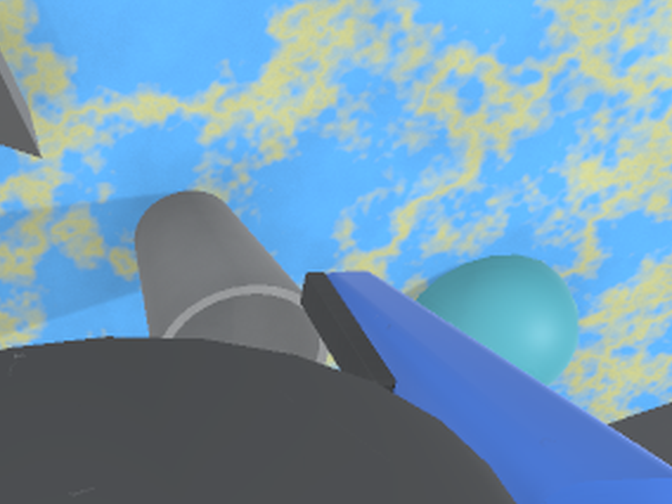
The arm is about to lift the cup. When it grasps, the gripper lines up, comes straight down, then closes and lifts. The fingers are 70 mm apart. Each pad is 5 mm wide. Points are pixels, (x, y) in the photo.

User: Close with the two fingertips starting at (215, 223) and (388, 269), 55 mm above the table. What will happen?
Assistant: A finger catches its edge, and pushes it aside.
